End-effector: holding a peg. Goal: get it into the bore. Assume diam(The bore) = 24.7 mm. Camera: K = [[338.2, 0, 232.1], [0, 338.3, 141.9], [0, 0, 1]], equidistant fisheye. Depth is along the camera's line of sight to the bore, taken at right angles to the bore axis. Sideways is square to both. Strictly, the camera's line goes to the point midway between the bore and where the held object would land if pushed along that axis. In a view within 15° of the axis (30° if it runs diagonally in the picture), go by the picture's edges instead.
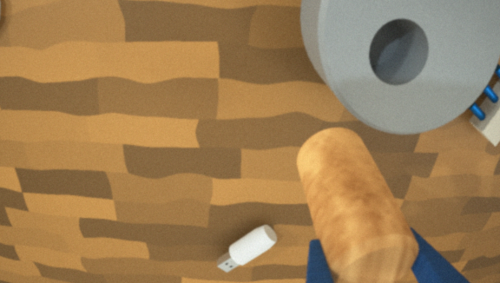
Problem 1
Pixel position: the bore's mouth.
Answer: (400, 52)

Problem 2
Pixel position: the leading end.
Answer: (329, 154)

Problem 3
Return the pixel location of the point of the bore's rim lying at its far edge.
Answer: (417, 75)

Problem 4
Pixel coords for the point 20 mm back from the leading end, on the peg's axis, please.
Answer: (346, 193)

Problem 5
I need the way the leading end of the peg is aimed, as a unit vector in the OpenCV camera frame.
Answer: [-0.03, -0.56, 0.83]

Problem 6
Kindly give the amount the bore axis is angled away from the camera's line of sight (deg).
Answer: 32

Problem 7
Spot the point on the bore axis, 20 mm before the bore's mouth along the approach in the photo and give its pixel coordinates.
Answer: (429, 70)

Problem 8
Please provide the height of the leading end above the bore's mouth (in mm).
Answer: 11.0

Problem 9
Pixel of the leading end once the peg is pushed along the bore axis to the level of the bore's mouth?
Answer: (322, 138)

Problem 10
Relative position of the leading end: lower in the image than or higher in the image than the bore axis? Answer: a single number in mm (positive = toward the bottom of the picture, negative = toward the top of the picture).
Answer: 42.7

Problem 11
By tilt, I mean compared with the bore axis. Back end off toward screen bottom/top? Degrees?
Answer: Toward screen bottom, 3°

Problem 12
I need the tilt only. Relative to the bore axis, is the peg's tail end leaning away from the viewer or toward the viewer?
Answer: away

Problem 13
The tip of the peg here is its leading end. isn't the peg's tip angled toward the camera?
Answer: yes

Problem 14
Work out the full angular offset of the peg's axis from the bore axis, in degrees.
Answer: 5
